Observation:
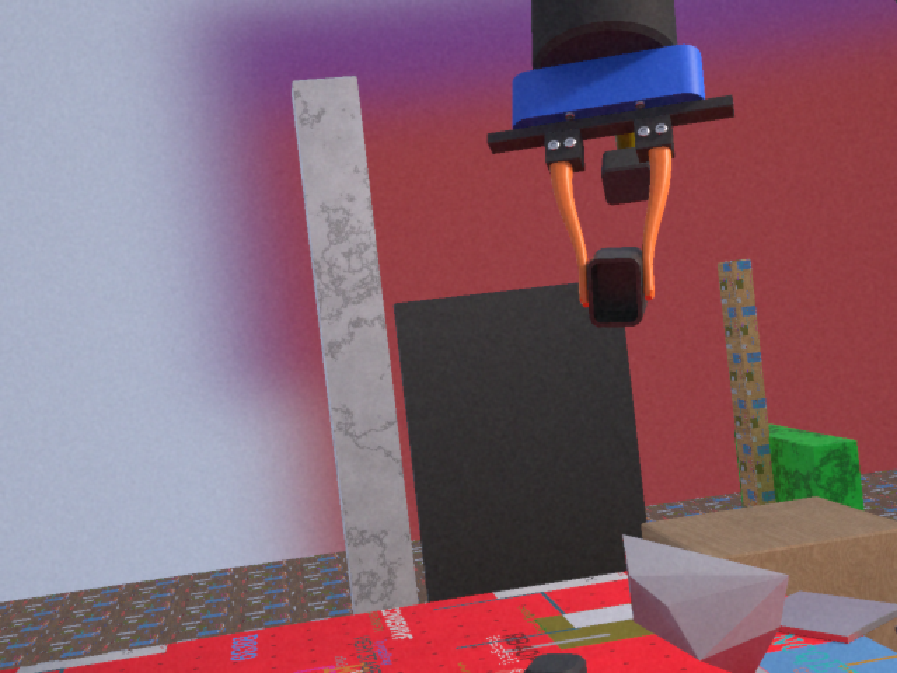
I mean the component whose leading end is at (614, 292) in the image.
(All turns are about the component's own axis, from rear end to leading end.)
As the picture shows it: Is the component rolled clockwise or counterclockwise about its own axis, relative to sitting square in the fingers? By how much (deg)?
5 degrees clockwise
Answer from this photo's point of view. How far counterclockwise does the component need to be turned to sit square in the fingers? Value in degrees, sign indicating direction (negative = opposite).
5
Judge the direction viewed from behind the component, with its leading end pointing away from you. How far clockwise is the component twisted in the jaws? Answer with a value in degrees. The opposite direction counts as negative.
-5
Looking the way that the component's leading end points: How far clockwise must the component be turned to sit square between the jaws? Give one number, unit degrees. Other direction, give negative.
5
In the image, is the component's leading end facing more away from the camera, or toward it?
toward
